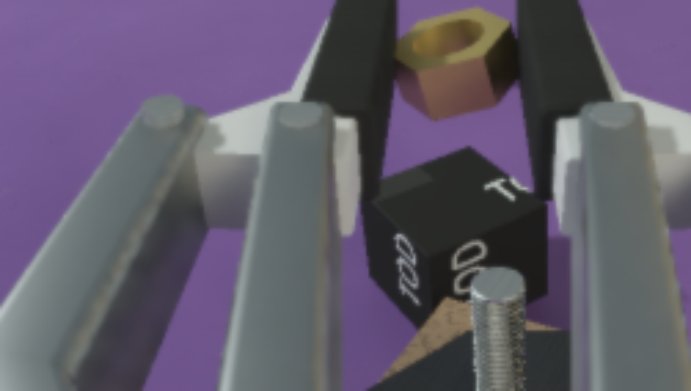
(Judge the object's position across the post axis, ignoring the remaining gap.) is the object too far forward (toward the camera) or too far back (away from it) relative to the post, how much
too far forward, 6.3 mm
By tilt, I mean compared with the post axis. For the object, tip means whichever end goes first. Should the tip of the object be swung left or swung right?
It should be swung left.
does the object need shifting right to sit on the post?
yes
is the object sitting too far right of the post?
no
